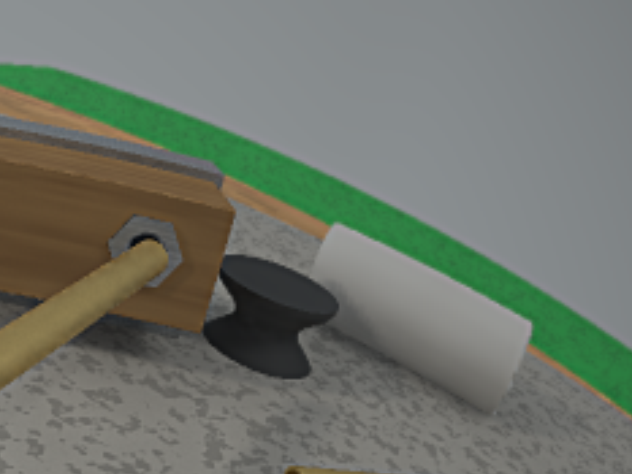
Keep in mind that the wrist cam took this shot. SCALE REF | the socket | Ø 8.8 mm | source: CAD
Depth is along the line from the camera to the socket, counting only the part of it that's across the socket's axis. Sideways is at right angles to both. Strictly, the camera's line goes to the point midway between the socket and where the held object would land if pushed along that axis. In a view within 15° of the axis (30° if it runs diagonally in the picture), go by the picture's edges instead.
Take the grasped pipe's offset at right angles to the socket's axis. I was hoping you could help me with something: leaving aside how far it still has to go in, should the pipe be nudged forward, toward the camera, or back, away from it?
back

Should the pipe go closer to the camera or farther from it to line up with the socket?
Farther

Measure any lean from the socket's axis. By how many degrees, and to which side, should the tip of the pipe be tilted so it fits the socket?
26.1° to the left

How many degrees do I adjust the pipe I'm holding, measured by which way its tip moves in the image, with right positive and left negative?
-26.1°

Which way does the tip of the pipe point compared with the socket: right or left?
Right
